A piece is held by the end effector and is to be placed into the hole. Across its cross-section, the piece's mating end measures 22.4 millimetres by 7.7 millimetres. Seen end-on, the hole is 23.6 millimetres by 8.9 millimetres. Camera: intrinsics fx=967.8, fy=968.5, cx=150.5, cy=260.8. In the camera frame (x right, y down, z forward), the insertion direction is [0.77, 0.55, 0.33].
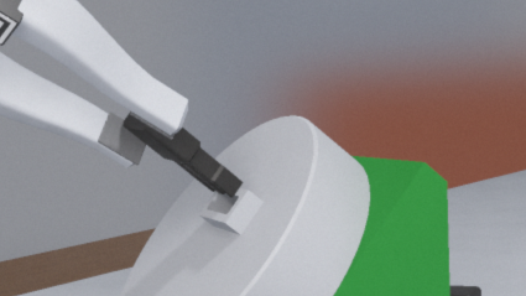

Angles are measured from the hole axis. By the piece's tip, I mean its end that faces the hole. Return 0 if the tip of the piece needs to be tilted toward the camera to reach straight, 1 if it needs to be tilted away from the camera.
0
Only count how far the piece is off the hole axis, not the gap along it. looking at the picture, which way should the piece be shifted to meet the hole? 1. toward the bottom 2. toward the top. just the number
1
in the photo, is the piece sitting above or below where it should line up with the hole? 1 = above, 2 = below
1
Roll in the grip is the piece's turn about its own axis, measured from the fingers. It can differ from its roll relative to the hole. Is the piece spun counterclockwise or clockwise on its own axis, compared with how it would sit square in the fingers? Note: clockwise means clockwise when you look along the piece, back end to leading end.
Clockwise
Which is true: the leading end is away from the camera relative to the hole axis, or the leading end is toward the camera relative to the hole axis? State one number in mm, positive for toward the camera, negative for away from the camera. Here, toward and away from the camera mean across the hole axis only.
-3.1
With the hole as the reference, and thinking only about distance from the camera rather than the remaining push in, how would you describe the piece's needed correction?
Closer to the camera
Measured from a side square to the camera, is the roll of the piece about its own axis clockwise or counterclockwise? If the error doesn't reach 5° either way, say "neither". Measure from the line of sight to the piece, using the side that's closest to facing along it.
Counterclockwise
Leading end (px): x=227, y=187
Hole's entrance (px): x=222, y=202
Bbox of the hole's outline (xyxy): [206, 191, 239, 214]
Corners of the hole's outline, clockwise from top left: x=218, y=191, x=239, y=196, x=227, y=214, x=206, y=209
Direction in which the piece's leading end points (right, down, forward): [0.74, 0.54, 0.40]
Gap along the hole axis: 1.4 mm
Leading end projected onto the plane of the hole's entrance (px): x=229, y=189
